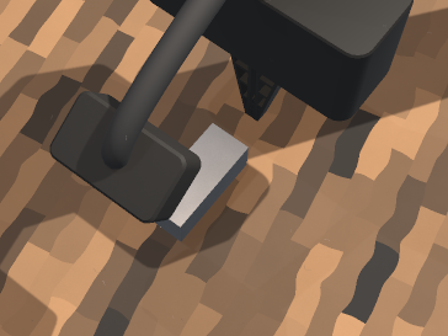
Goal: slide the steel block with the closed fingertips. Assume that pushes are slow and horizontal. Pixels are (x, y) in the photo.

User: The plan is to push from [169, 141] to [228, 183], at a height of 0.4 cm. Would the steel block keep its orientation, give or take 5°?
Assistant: No

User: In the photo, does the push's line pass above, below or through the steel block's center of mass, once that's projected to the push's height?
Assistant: Above it

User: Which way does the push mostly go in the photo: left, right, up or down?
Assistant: right
